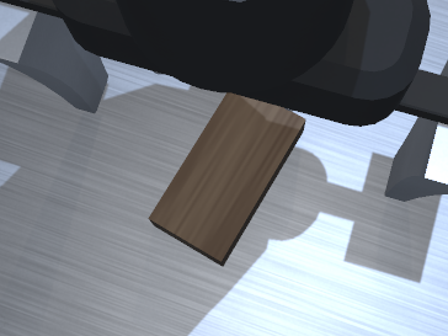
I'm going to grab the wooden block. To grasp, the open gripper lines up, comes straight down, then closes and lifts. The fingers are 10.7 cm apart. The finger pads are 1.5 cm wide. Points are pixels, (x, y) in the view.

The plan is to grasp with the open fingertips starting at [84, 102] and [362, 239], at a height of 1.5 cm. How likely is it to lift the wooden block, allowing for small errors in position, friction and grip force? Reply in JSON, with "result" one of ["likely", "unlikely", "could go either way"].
{"result": "could go either way"}
